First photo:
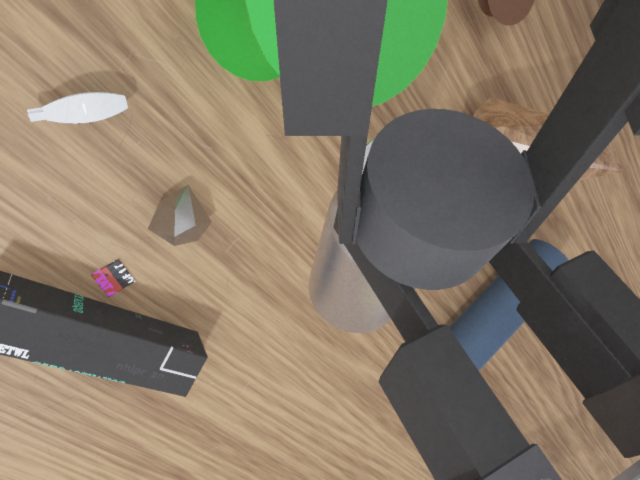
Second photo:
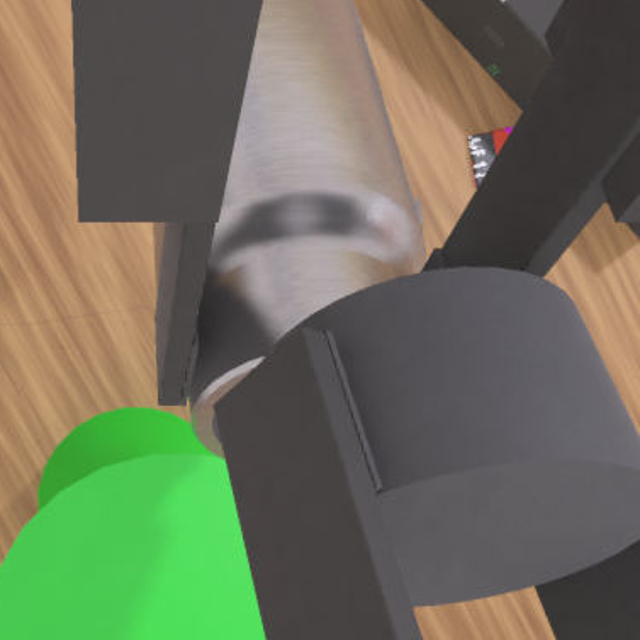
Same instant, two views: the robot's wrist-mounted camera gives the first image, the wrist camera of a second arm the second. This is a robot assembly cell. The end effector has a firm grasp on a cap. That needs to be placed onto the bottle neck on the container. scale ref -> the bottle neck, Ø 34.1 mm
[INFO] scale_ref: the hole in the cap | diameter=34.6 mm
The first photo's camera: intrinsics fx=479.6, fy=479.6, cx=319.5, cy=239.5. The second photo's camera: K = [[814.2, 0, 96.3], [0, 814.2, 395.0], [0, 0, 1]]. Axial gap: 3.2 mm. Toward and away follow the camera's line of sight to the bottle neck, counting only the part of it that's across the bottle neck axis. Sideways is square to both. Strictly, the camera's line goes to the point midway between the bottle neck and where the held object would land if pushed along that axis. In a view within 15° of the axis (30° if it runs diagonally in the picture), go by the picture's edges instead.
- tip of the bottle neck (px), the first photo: (411, 175)
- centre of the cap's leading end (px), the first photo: (422, 223)
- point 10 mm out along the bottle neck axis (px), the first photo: (422, 154)
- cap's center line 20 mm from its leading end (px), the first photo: (446, 181)
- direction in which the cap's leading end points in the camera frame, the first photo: [-0.10, 0.45, 0.89]
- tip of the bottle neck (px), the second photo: (310, 418)
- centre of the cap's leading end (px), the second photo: (407, 372)
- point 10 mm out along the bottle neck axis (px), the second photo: (320, 481)
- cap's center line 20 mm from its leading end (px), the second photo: (454, 520)
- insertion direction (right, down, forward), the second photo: [0.00, -0.84, 0.54]
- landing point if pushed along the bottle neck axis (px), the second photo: (402, 352)
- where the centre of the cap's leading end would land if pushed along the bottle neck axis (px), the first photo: (418, 228)
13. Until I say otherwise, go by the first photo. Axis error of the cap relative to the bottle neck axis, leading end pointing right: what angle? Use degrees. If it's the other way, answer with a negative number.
+1
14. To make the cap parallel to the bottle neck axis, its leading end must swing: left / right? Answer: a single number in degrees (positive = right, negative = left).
-1
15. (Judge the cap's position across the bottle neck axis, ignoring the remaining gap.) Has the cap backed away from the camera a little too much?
No
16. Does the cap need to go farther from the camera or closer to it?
Farther from the camera, by 15.7 mm.
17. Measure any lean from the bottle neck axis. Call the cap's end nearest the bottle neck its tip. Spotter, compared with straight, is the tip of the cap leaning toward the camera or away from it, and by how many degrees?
Away from the camera, 3°
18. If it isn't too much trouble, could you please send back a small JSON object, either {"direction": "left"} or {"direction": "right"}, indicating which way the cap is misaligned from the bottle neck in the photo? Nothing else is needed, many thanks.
{"direction": "right"}
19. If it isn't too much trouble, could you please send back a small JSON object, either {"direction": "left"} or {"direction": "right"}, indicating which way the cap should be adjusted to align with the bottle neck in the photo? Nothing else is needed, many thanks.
{"direction": "left"}
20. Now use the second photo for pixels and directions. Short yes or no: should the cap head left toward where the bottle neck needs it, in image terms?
Yes
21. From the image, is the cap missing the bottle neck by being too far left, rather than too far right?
No
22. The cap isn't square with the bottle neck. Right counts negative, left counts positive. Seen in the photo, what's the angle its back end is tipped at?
-3°
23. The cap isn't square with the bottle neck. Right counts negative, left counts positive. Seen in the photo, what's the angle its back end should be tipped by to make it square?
3°
